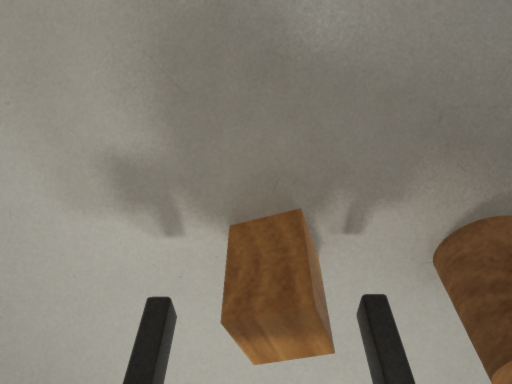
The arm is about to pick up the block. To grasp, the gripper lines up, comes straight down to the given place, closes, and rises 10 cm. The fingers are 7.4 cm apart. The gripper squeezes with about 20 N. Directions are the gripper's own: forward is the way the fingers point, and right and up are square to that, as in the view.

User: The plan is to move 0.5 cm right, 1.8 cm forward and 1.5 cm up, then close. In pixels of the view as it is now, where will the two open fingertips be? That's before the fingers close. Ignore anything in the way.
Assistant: (188, 246) and (366, 243)

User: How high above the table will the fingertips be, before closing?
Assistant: 1.9 cm

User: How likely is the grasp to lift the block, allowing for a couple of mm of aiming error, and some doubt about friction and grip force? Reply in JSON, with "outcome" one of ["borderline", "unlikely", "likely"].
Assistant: {"outcome": "borderline"}
